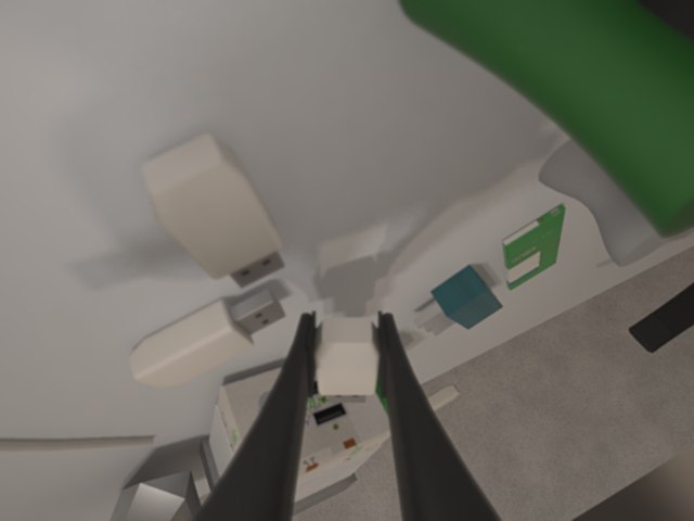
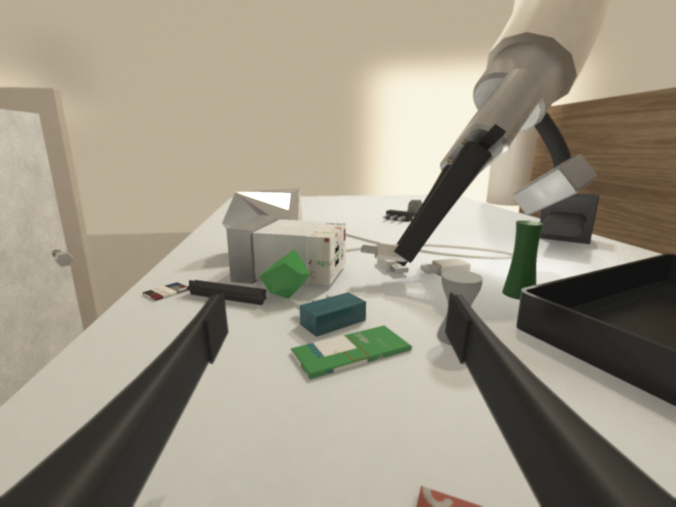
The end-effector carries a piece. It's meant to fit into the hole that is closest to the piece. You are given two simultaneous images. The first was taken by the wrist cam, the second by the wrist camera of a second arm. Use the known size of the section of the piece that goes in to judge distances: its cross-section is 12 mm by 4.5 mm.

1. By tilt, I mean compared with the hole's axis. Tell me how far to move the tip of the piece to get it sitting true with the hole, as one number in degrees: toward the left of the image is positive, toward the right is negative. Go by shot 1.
16°
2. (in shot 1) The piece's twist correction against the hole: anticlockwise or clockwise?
The twist correction is anticlockwise.
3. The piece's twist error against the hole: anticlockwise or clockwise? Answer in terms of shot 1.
The twist error is clockwise.
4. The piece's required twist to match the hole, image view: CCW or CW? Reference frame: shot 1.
CCW
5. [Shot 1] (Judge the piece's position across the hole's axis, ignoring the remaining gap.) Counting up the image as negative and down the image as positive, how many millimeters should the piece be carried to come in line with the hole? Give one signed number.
-1.7 mm
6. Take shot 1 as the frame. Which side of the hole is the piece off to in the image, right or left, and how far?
Right, 0.7 mm
